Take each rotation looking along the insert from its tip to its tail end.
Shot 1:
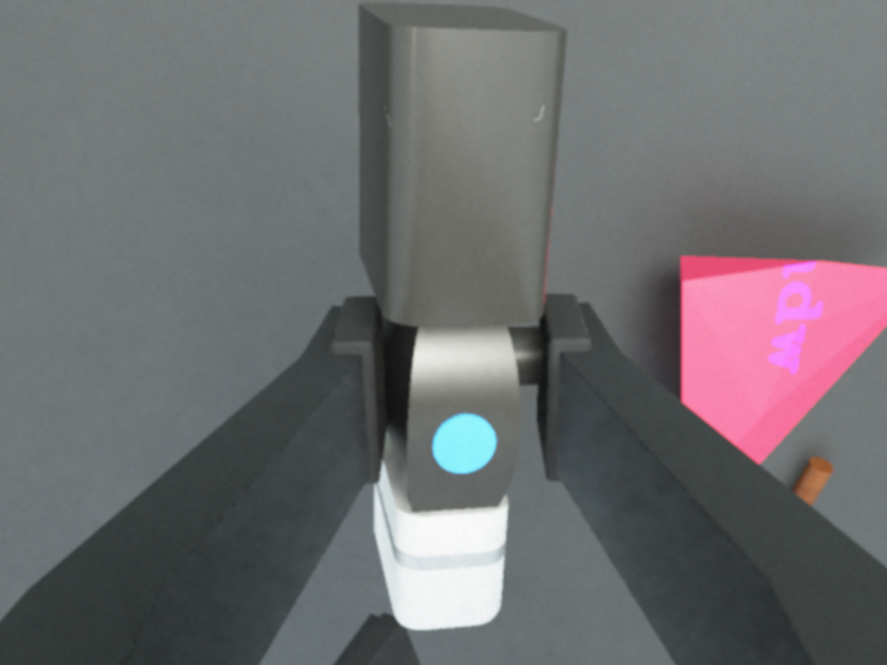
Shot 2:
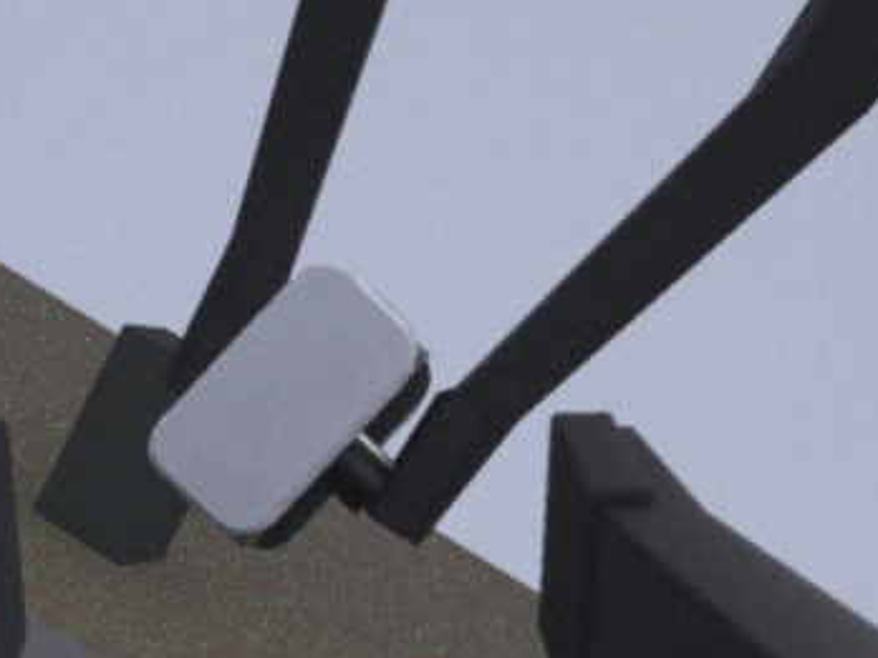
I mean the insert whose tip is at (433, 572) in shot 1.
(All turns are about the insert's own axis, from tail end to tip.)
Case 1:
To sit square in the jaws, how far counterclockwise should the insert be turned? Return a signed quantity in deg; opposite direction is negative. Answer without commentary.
+11
